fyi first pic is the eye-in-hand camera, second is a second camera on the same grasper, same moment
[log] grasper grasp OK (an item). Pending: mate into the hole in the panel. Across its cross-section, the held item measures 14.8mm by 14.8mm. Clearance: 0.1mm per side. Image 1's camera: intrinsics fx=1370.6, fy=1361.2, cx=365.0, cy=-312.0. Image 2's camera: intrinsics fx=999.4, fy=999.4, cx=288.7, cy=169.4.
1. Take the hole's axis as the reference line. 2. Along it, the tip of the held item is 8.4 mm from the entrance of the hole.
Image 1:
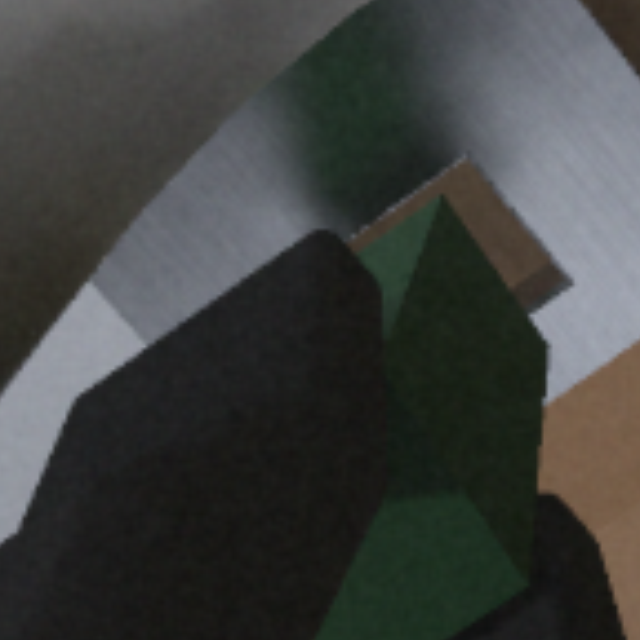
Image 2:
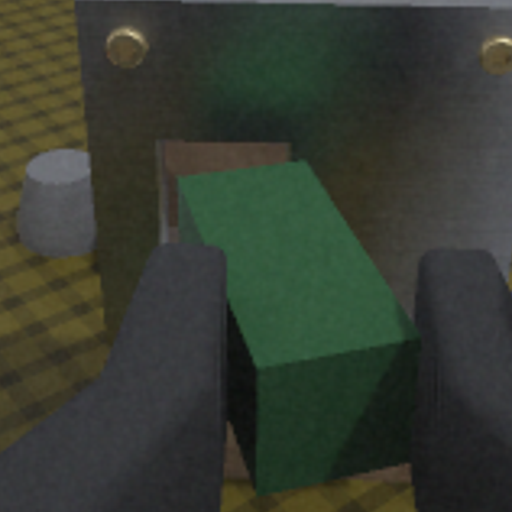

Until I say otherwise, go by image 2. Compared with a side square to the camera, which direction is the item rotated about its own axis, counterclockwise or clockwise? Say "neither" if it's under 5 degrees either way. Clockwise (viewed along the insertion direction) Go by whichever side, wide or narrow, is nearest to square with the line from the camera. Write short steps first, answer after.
Across its tip, its midline runs from (179, 233) to (303, 215)
Square to the camera, that would run from (184, 253) to (299, 196)
So it's rolled about 22° clockwise
Answer: clockwise

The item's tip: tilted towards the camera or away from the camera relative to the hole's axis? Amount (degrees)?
3 degrees away

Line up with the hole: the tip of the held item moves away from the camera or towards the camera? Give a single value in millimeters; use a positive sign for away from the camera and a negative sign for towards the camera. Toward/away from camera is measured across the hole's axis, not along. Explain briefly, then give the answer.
Image 2: tip at (242, 224), hole at (223, 197)
Image 1: tip at (424, 318), hole at (450, 270)
Let g be the gap along the axis, d the offset away from image 2's camera, and s the offset to the right in image 2
s ≈ 2.5 mm
In image 2 it looks 2.9 mm out along the axis: 0.54 g + 0.84 d - 0.02 s = 2.9
In image 1 it looks 3.3 mm out along the axis: 0.54 g - 0.33 d - 0.77 s = 3.3
Solving: g = 8.5 mm, d = -1.9 mm
Answer: +1.9

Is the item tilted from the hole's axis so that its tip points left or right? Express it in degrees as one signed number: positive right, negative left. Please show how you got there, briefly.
Tip at (242, 224)
30 mm back along its center line: (326, 395)
If it were straight, that would be at (228, 413)
The difference has a component of 96.2 px right
At about 11.11 px/mm, that's 96.2 / 11.11 = 8.7 mm
Its rear end leans asin(8.7 / 30) = 17° that way, so its tip points left
Answer: -17
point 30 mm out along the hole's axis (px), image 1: (492, 527)
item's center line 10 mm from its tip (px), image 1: (407, 370)
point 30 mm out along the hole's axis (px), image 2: (206, 363)
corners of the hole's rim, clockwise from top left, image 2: (160, 143), (286, 146), (283, 248), (165, 246)
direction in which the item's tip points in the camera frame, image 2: [-0.29, -0.47, 0.83]
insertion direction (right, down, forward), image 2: [0.00, -0.52, 0.86]
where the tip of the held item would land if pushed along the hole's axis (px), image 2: (245, 186)
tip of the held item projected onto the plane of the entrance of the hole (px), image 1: (416, 260)

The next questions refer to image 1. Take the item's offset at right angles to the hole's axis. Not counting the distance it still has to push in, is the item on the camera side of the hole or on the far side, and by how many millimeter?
On the camera side, 1.4 mm.

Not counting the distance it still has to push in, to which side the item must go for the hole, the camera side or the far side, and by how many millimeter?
To the far side, 1.4 mm.
